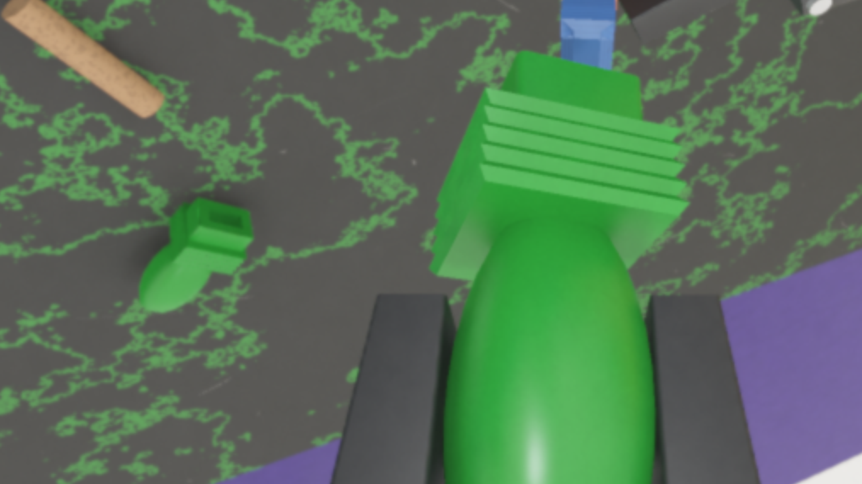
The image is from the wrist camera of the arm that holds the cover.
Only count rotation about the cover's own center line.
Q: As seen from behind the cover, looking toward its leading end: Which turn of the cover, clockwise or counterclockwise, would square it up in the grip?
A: counterclockwise
